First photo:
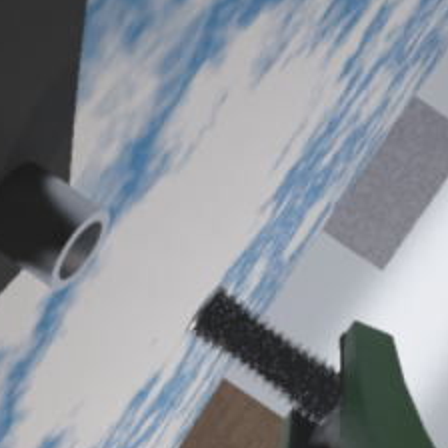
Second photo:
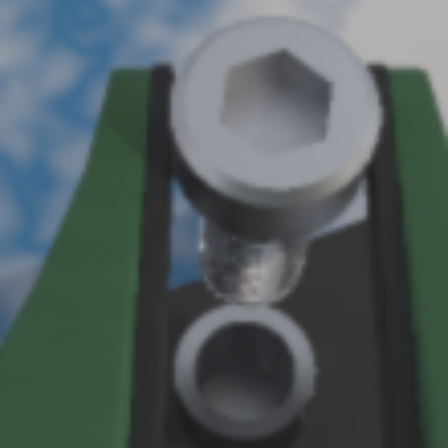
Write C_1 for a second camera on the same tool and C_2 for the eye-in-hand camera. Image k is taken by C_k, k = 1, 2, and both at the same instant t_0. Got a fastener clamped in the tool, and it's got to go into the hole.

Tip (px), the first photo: (203, 307)
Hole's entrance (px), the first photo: (80, 250)
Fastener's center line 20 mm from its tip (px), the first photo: (331, 399)
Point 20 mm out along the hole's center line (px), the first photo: (210, 338)
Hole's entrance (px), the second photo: (244, 369)
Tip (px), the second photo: (250, 259)
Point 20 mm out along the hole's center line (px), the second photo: (249, 299)
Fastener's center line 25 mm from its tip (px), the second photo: (273, 122)
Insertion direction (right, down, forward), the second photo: [-0.02, 0.41, 0.91]
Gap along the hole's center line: 17 mm
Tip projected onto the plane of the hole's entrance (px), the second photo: (246, 322)
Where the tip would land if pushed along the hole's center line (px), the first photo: (99, 237)
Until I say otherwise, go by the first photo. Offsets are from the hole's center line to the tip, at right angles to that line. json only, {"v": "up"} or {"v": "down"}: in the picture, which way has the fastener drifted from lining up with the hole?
{"v": "up"}
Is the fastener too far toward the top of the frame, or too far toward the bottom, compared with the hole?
Too far toward the top
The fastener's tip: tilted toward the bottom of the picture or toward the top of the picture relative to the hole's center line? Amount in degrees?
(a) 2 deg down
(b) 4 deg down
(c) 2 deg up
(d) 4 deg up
c
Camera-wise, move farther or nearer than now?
Nearer
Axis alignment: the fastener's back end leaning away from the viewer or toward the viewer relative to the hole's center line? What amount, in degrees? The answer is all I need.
Away, 1 deg
